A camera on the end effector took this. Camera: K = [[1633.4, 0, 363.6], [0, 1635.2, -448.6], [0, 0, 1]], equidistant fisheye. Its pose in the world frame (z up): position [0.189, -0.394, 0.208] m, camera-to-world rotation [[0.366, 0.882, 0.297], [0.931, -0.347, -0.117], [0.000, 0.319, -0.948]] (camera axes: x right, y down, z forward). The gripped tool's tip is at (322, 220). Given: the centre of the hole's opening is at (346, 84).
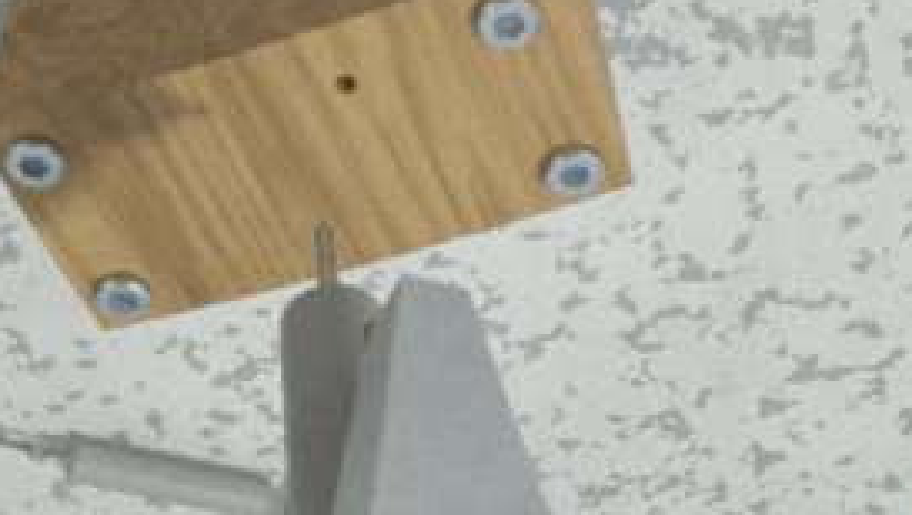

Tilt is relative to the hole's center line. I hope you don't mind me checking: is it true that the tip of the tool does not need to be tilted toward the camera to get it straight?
No
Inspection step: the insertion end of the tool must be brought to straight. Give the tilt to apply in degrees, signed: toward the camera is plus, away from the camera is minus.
11°
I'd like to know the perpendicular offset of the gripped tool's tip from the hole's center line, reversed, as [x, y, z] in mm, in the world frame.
[1.4, 1.5, 0.0]
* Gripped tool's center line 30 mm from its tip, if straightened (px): (315, 467)
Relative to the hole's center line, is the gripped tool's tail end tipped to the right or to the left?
Right
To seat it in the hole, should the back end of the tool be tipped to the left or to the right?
left
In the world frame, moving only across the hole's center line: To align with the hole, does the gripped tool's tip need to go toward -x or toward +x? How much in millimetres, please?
+x, 1 mm
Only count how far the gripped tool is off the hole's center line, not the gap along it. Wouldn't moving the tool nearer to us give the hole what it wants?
No
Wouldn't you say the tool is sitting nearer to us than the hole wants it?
Yes
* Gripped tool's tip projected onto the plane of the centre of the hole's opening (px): (327, 78)
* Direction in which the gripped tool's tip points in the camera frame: [-0.07, -0.14, 0.99]
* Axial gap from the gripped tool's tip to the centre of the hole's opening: 22 mm
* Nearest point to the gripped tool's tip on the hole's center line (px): (343, 226)
